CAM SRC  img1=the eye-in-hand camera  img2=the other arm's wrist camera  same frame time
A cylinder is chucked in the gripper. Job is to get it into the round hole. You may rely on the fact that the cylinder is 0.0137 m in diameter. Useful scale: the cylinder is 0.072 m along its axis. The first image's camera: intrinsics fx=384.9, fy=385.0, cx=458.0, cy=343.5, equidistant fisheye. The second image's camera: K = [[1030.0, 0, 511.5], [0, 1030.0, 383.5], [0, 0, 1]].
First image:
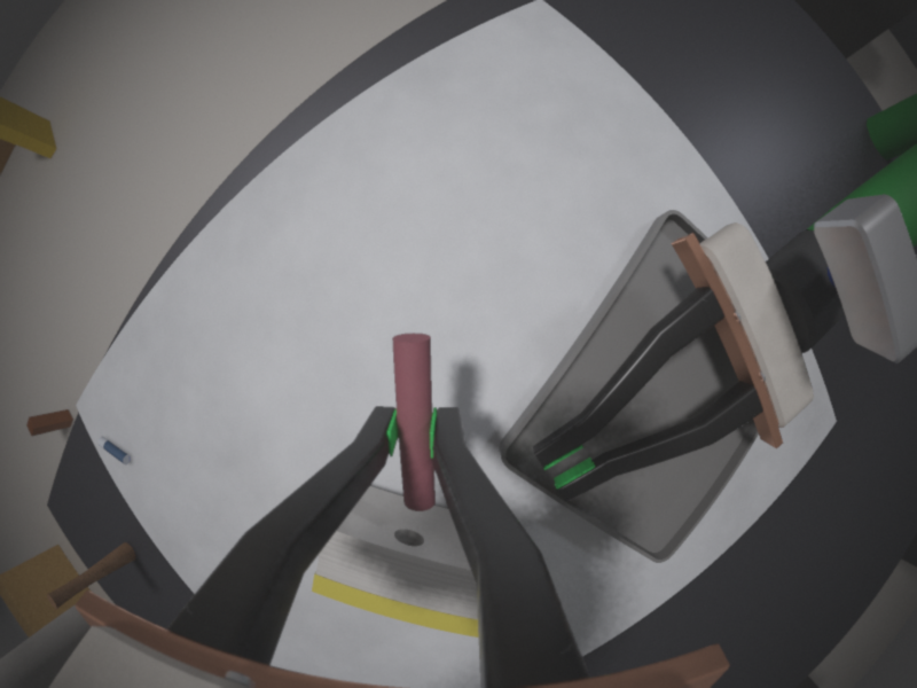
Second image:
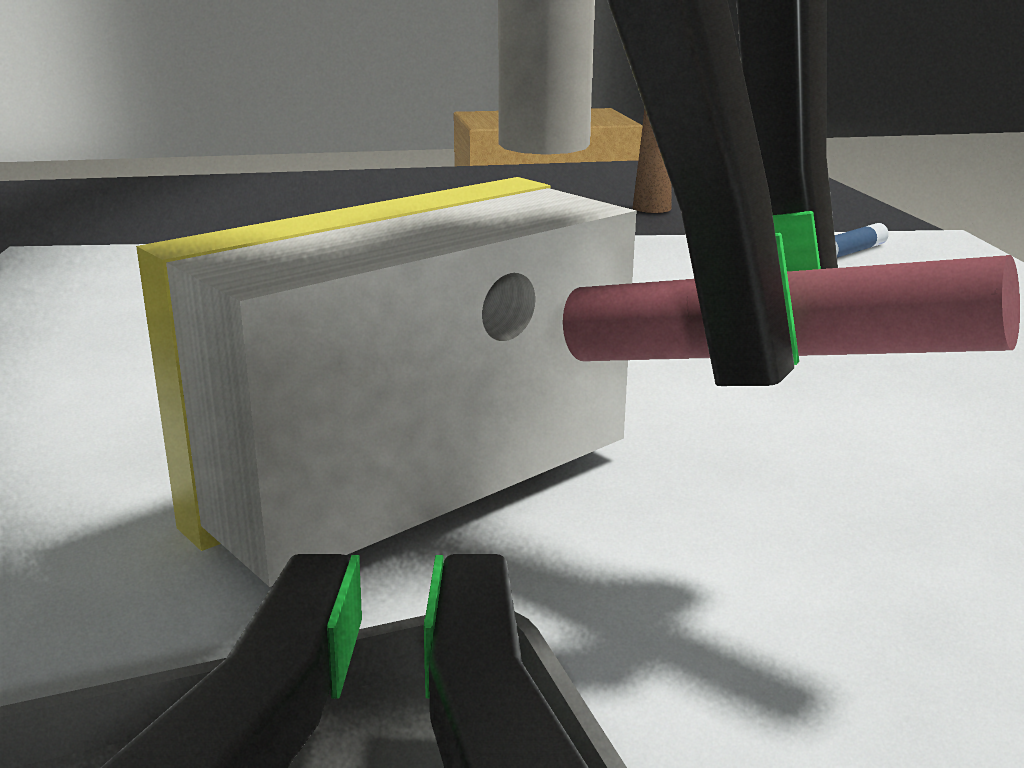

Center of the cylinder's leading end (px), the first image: (419, 501)
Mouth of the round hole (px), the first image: (409, 537)
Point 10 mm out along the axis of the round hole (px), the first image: (414, 519)
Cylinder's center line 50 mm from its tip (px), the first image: (413, 395)
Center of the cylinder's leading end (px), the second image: (582, 324)
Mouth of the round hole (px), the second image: (509, 307)
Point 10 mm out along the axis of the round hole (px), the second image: (543, 320)
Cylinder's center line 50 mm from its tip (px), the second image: (856, 310)
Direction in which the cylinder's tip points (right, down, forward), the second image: [-0.81, 0.01, 0.58]
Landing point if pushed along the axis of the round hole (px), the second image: (509, 296)
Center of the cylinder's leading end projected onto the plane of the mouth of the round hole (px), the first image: (408, 539)

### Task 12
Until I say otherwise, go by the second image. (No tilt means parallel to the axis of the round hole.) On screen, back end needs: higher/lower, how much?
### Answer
Lower, 20°

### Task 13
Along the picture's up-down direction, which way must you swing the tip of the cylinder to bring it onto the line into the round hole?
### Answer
Upward

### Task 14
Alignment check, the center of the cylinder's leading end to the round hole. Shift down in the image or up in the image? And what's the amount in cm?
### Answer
Down, 0.20 cm

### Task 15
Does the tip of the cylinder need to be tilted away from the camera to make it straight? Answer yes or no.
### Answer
yes

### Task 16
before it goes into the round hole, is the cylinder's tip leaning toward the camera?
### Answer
yes

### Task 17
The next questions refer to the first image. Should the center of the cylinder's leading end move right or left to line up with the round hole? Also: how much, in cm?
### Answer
Right, 0.01 cm

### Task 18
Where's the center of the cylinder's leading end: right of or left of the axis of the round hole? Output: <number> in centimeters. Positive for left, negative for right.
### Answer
0.01

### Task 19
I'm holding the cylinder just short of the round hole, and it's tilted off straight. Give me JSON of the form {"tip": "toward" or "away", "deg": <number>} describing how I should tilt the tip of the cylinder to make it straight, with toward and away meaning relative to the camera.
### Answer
{"tip": "toward", "deg": 15}

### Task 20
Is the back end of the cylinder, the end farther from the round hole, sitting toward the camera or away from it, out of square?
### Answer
Toward the camera
